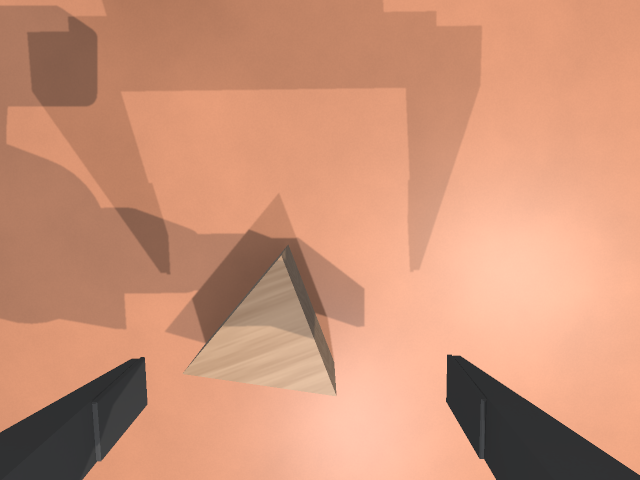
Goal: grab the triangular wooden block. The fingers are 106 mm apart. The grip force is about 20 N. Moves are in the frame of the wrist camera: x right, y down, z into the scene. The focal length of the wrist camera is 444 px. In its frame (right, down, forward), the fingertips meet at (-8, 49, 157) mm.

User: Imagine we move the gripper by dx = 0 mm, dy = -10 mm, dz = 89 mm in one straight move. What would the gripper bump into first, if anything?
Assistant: The table

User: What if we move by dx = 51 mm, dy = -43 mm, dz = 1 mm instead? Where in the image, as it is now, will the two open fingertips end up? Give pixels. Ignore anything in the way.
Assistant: (289, 258) and (587, 255)

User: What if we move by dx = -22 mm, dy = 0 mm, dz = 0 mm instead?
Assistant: (83, 380) and (382, 378)

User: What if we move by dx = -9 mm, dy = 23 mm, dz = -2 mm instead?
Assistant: (119, 446) and (422, 444)
